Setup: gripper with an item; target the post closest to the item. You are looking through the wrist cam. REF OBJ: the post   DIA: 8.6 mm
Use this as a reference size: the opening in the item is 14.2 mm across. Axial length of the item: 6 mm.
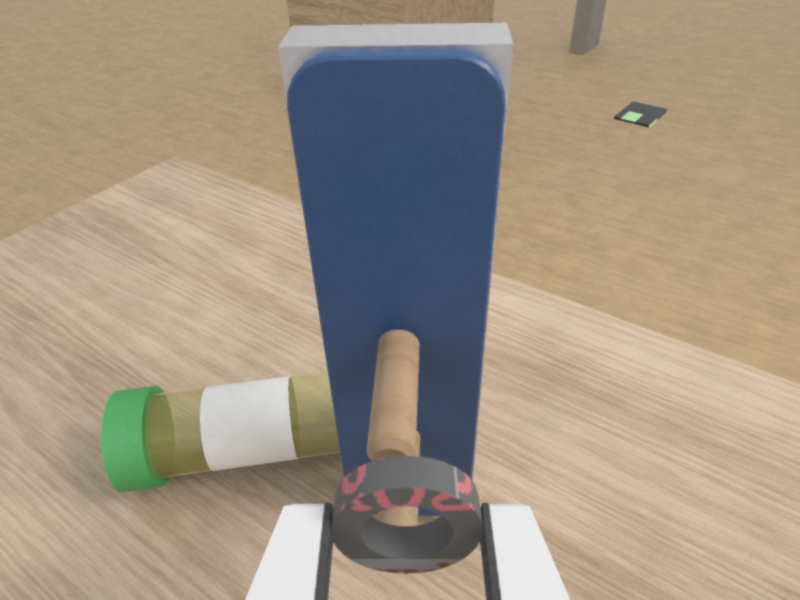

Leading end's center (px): (406, 500)
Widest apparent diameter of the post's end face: 34 px
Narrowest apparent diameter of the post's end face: 20 px
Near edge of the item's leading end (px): (409, 454)
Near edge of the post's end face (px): (390, 448)
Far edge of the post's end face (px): (390, 468)
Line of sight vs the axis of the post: 55 deg
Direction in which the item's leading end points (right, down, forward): [0.00, -0.60, 0.80]
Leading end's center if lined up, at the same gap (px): (386, 507)
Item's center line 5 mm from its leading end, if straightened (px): (405, 530)
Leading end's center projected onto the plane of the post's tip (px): (408, 452)
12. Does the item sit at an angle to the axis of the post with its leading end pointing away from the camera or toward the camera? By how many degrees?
Away, 4 deg
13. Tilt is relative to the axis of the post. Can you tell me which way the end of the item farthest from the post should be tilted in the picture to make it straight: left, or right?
Left
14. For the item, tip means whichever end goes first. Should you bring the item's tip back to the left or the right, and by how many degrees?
The right, 3°
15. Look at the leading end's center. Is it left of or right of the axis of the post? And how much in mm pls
Right, 3.1 mm
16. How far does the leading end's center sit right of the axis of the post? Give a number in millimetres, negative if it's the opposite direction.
3.1
